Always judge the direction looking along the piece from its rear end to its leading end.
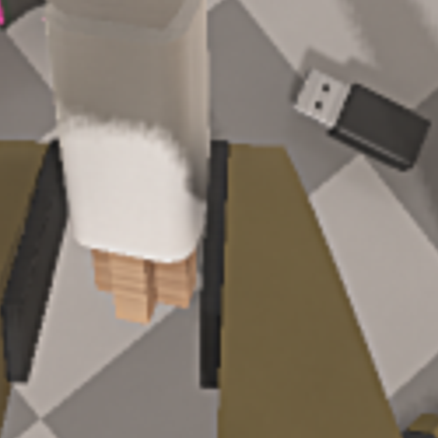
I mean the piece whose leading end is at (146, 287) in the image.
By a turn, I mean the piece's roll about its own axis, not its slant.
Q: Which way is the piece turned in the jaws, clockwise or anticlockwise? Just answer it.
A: Clockwise
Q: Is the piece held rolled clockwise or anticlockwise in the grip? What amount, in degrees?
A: Clockwise, 14°
